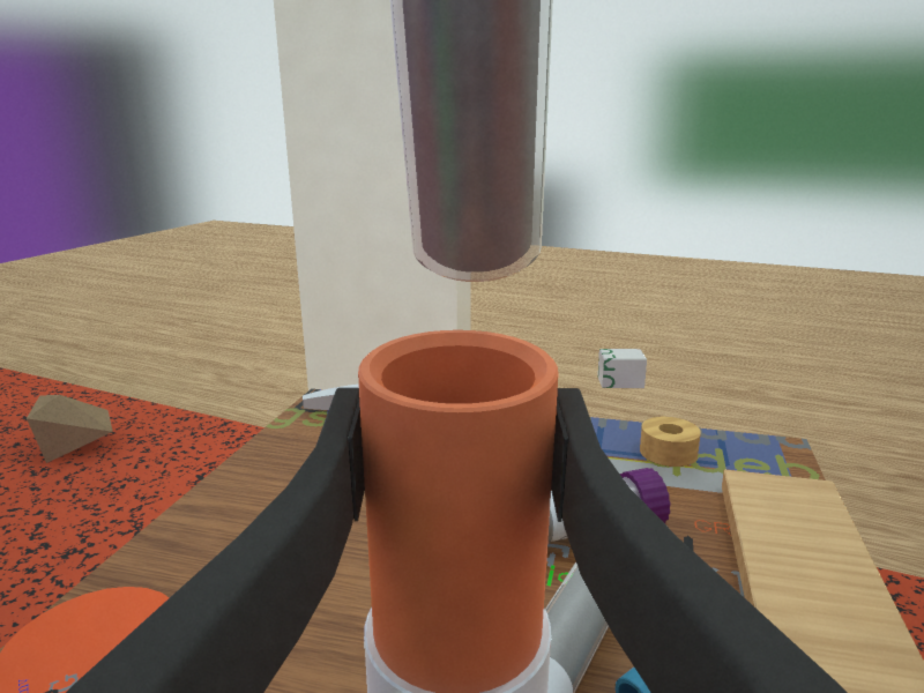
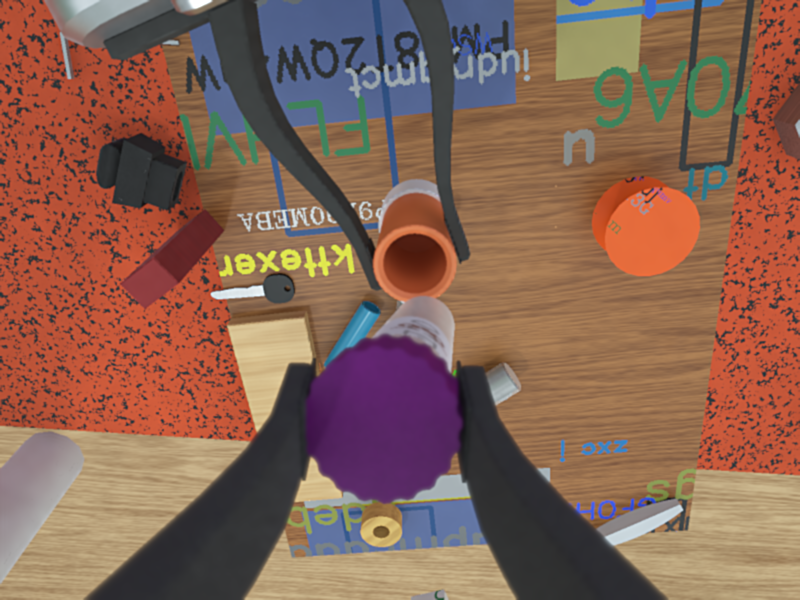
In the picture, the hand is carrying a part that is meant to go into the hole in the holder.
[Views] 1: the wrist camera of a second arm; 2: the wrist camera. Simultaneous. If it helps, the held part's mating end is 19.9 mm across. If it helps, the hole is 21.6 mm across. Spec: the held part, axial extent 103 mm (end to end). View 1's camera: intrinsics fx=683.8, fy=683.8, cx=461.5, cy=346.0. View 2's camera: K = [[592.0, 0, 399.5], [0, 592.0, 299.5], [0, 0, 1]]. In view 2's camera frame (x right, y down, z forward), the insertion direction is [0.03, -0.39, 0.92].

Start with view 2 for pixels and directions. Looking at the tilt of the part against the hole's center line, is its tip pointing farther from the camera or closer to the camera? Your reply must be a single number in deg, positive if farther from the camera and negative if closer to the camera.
17
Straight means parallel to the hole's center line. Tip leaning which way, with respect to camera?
Away from the camera.
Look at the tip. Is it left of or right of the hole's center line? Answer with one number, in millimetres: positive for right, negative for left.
3.2
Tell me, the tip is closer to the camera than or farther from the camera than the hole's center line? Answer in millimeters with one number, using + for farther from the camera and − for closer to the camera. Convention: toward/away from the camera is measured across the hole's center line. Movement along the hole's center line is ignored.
16.5
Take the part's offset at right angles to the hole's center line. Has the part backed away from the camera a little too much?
Yes
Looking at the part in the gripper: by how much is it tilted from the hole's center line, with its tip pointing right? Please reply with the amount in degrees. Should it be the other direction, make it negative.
4
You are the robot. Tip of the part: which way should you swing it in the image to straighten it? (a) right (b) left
b
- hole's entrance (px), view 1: (458, 363)
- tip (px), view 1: (476, 249)
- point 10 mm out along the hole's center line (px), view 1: (458, 295)
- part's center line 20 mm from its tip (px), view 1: (474, 123)
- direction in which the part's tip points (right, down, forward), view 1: [0.03, 0.77, 0.63]
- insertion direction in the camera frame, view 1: [0.00, 0.93, 0.37]
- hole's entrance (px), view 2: (414, 265)
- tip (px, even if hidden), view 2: (423, 326)
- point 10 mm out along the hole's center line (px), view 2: (414, 276)
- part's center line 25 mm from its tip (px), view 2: (418, 339)
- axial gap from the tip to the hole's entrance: 12.2 mm
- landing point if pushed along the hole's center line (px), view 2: (423, 310)
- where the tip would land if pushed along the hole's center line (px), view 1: (475, 323)
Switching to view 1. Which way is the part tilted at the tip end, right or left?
Right
